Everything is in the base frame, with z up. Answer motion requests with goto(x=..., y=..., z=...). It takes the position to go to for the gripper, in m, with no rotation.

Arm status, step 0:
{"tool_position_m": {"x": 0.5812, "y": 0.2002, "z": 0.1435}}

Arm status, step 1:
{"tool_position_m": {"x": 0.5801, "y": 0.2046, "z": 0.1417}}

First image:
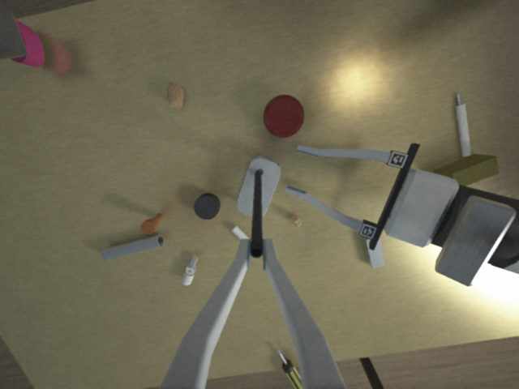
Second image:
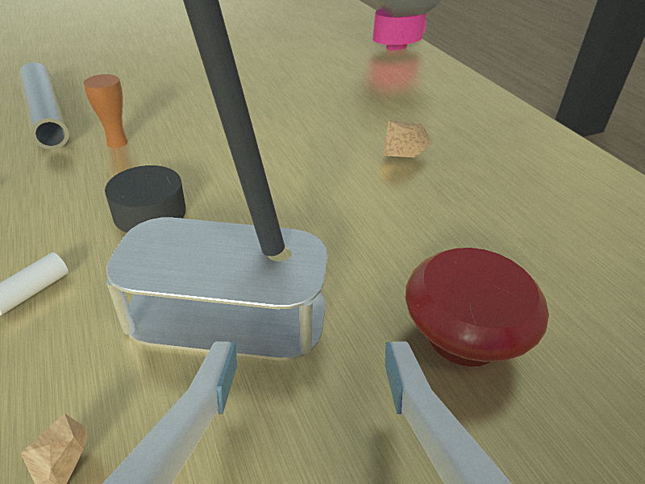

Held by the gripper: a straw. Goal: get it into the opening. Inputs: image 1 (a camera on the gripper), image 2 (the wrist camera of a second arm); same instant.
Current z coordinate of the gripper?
0.1417
